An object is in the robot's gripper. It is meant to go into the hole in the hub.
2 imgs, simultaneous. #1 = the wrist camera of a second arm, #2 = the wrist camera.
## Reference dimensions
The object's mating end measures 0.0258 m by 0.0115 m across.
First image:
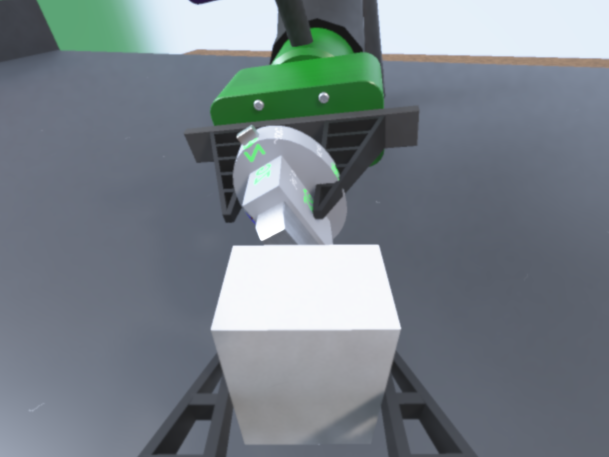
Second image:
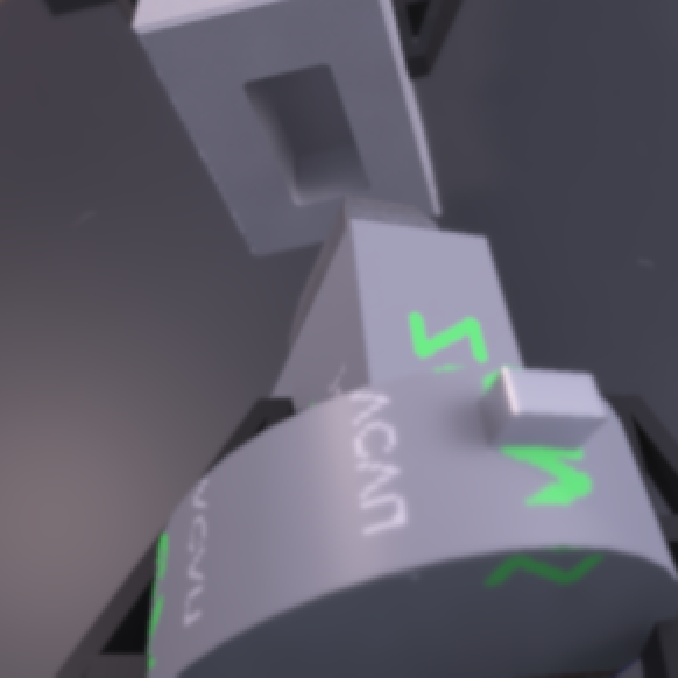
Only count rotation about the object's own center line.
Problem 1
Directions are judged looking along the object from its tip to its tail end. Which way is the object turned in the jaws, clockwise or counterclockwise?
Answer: Counterclockwise
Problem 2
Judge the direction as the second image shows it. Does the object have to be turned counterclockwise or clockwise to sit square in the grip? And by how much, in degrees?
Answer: Counterclockwise, 23 deg
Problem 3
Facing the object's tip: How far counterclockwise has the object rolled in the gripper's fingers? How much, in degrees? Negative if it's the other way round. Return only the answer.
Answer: 23
